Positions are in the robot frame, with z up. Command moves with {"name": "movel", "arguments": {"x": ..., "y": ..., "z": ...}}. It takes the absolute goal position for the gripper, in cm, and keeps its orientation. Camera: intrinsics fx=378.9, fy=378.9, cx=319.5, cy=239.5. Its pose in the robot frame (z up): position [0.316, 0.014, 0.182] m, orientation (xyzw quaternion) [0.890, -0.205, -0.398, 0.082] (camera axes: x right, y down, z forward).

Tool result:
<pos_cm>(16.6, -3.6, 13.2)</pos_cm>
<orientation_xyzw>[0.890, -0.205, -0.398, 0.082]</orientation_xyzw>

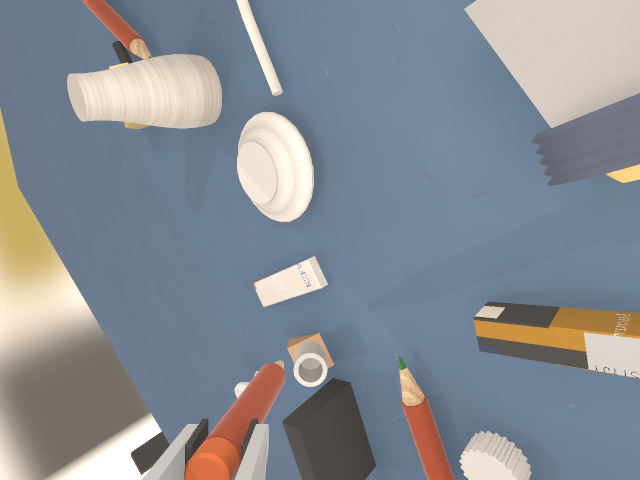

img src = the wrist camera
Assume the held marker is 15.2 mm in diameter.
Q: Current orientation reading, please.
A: [0.890, -0.205, -0.398, 0.082]
